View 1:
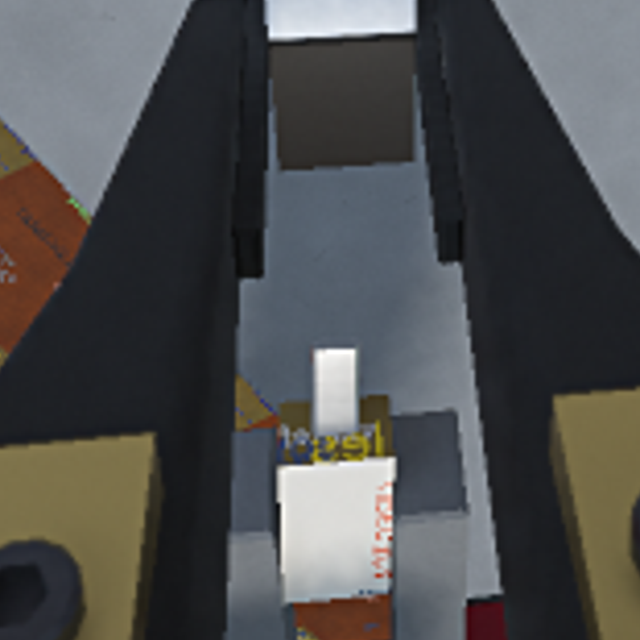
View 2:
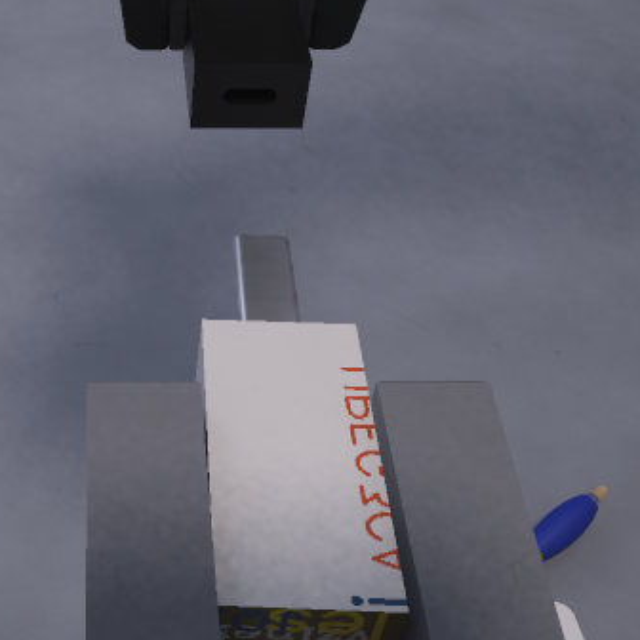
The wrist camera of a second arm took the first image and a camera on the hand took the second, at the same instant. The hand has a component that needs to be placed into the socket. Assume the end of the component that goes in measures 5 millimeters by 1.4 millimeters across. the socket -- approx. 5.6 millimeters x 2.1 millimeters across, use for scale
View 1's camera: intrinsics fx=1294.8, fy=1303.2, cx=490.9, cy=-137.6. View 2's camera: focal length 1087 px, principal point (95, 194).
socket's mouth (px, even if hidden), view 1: (345, 134)
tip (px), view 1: (335, 344)
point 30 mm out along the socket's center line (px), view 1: (355, 359)
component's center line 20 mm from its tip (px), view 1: (335, 475)
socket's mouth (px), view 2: (249, 96)
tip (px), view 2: (260, 240)
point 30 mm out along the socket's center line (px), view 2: (287, 311)
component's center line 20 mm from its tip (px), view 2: (281, 432)
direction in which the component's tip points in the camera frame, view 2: [0.04, -0.67, 0.74]
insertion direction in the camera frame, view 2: [0.00, -0.67, 0.74]
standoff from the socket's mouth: 24.3 mm
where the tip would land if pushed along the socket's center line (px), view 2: (234, 75)
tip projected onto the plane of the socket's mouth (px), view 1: (326, 156)
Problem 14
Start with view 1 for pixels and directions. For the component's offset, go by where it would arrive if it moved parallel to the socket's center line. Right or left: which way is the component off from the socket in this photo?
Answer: It's off to the left.
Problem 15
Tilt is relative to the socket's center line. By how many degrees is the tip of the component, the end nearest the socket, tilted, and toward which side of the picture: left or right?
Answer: 2° to the right
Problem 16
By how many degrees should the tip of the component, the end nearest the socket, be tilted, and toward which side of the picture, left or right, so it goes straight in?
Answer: 2° to the left
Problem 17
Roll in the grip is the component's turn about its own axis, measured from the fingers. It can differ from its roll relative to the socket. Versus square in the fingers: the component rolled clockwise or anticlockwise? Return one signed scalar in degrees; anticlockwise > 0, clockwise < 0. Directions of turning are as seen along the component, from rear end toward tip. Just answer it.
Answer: 0
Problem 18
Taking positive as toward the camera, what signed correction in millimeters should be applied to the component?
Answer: -2.8 mm
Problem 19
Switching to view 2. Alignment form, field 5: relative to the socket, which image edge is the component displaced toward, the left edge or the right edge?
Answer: Left edge
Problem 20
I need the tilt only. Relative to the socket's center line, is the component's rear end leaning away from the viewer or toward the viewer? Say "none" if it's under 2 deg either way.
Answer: none
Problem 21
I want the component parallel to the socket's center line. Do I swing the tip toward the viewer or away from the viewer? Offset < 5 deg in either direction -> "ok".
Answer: ok
